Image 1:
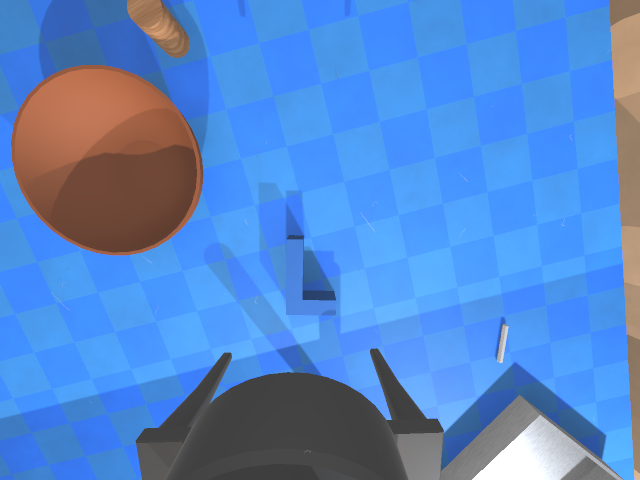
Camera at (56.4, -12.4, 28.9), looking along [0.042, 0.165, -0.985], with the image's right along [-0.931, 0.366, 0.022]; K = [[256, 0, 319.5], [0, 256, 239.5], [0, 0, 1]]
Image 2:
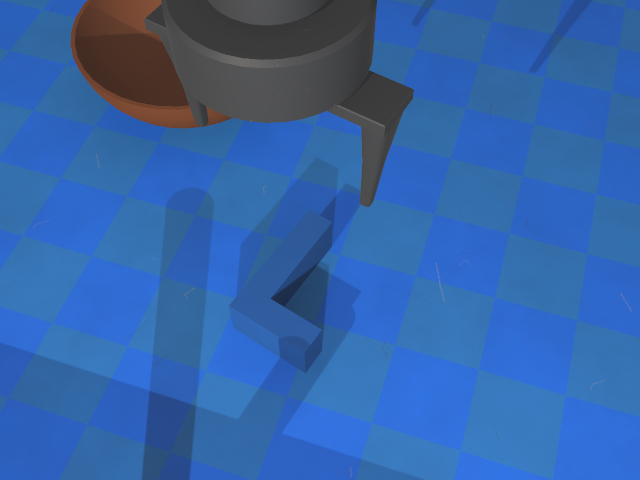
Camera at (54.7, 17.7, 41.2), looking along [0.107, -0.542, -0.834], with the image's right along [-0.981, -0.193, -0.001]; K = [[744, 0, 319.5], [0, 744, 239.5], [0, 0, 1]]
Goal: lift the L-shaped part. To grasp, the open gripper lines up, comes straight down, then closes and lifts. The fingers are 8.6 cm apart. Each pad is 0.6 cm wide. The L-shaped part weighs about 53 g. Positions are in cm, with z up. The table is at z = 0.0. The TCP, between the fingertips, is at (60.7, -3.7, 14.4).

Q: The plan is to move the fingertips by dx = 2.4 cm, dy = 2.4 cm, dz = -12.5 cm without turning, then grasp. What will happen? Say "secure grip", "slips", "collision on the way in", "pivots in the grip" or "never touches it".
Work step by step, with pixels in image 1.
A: Open fingertips: (256, 312) and (333, 310)
Their height above the table: 1.9 cm
Way in: a finger hits the L-shaped part at (335, 312).
Answer: collision on the way in
